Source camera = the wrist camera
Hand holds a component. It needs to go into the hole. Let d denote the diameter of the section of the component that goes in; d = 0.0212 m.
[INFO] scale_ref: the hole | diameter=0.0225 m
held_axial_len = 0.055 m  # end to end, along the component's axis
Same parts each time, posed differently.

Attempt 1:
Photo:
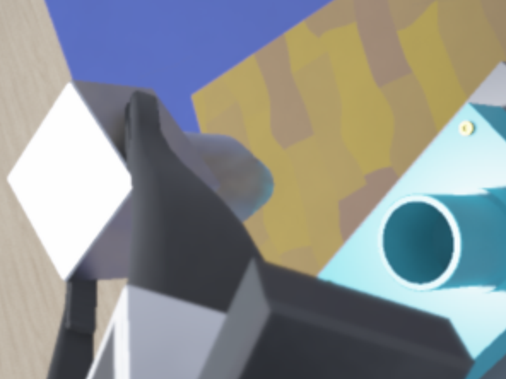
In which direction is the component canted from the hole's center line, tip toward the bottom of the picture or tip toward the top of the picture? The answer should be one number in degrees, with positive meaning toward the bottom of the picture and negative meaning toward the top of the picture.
0
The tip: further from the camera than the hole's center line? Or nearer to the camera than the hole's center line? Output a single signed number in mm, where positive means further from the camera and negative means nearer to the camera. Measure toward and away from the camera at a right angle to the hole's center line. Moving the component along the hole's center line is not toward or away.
-3.8
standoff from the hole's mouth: 65.6 mm

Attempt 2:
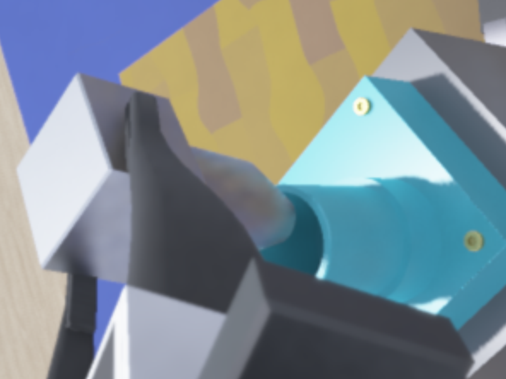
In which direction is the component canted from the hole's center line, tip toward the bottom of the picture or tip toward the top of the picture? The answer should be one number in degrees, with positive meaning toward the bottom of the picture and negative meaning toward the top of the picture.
11
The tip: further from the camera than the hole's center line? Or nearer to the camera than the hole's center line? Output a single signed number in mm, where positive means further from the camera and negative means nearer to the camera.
-1.4
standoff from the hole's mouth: 2.5 mm

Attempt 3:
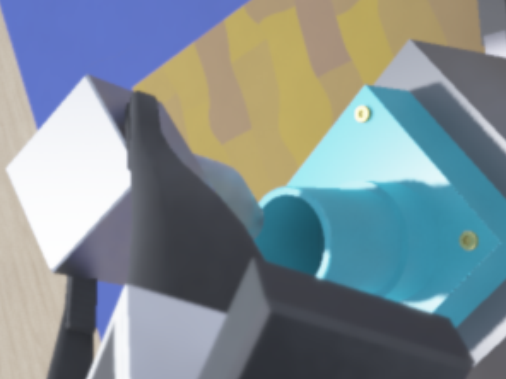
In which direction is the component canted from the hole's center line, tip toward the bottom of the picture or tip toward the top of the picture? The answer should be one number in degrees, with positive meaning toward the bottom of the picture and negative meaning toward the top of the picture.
9
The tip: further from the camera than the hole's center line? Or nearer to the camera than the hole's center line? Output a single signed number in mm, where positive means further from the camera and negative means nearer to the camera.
1.3
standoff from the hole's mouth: 11.9 mm

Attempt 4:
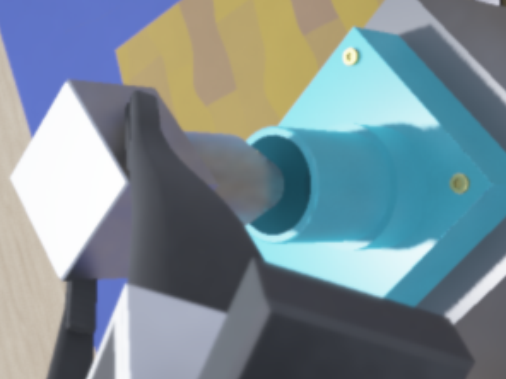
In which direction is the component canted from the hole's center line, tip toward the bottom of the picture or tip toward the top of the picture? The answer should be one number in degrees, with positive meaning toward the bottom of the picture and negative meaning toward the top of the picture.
0
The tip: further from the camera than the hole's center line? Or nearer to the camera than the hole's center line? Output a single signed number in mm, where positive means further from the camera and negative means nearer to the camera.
0.0
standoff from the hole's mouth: 1.6 mm

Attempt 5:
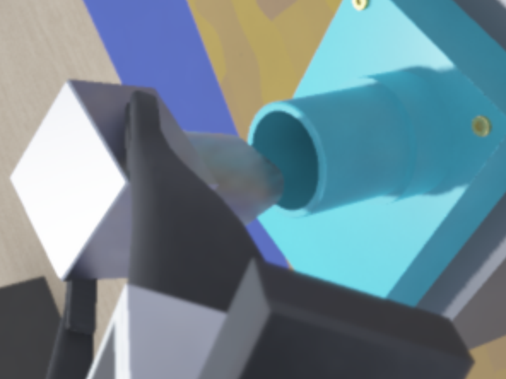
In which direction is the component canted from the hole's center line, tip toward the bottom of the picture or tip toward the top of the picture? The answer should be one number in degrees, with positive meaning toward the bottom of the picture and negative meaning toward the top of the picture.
10
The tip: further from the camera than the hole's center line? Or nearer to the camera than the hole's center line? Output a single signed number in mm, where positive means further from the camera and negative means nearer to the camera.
3.2
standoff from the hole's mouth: 3.6 mm

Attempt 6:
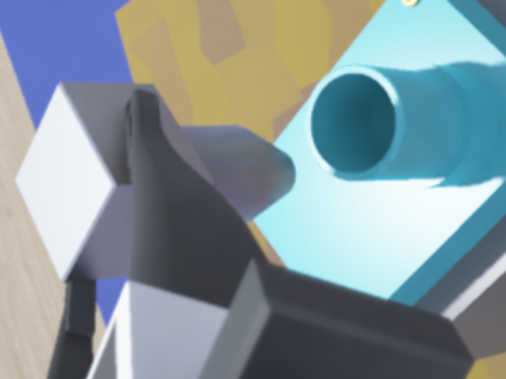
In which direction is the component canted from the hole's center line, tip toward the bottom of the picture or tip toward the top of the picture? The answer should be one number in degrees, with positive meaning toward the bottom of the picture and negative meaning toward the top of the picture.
-2
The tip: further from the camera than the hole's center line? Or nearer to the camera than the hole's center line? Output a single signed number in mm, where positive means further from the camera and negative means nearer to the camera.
7.5
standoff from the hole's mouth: 15.0 mm

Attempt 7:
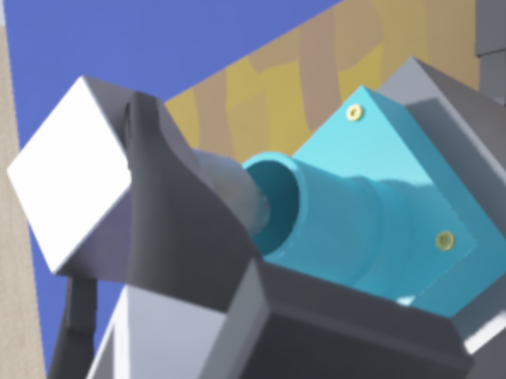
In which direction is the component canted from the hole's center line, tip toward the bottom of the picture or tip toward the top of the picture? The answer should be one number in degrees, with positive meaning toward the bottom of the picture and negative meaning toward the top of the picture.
-4
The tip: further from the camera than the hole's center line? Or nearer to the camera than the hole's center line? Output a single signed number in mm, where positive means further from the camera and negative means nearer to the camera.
1.3
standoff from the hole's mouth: 0.7 mm

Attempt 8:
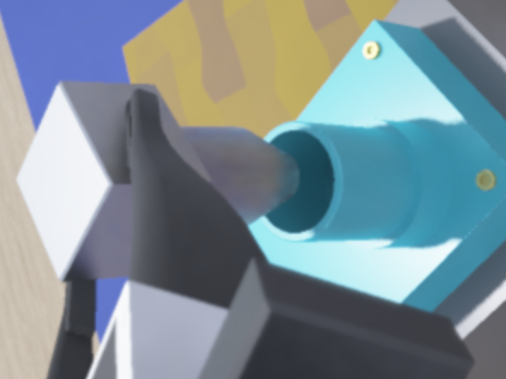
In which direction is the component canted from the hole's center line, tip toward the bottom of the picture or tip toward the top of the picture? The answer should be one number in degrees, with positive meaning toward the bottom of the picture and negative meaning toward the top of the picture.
-2
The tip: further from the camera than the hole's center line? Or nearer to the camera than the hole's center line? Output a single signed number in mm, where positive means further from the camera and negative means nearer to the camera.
2.0
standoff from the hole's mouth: 0.8 mm
